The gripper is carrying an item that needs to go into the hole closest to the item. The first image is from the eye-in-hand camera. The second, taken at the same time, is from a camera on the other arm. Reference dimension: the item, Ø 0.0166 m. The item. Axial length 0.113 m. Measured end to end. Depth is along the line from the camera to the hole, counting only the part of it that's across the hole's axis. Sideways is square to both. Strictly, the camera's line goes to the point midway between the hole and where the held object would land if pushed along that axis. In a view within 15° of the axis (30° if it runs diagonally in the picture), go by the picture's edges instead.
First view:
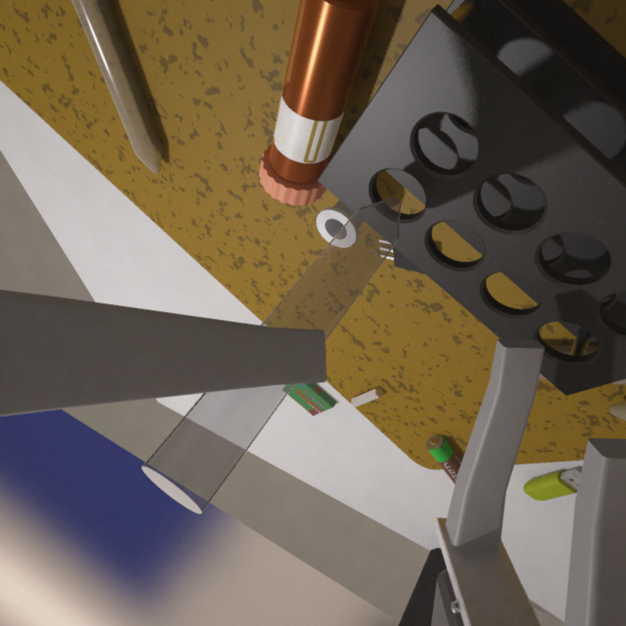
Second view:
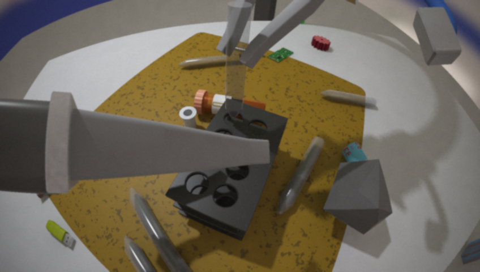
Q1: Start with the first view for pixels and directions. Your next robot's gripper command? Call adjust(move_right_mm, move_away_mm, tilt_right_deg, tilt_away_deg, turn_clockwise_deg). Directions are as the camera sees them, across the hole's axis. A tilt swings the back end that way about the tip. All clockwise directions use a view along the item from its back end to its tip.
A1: adjust(-0.7, -0.4, 0, 0, 0)
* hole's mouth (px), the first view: (397, 196)
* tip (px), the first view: (395, 202)
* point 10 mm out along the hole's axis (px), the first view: (383, 213)
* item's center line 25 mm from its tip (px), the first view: (360, 247)
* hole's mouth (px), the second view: (233, 118)
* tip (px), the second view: (233, 117)
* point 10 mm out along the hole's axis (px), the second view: (234, 111)
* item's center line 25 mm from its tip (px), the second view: (234, 99)
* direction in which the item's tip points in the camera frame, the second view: [-0.06, 0.60, 0.80]
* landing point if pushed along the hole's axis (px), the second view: (233, 118)
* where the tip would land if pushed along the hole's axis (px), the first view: (398, 198)
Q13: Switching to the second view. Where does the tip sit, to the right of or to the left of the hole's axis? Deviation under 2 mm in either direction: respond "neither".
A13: neither
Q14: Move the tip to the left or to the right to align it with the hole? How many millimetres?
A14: 1 mm right
